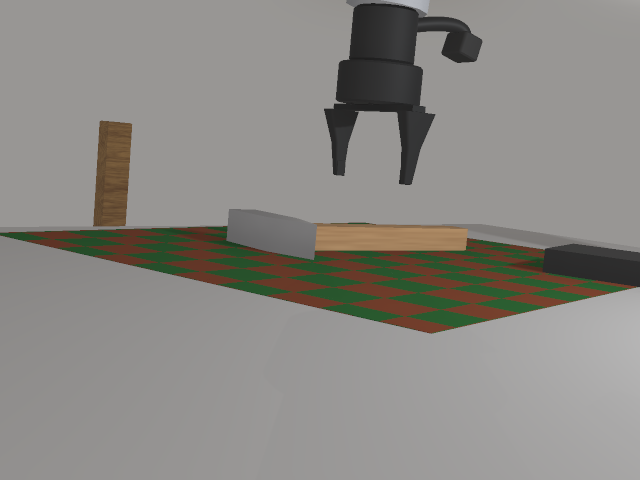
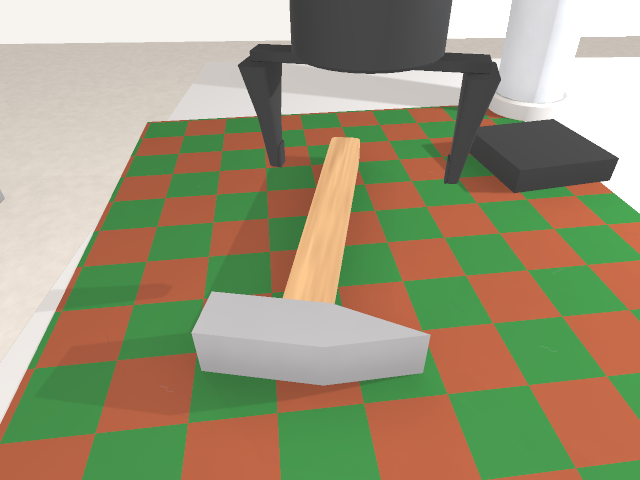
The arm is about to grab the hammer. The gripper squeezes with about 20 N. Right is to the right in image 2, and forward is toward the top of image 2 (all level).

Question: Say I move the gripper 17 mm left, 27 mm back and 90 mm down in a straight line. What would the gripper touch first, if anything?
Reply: The table
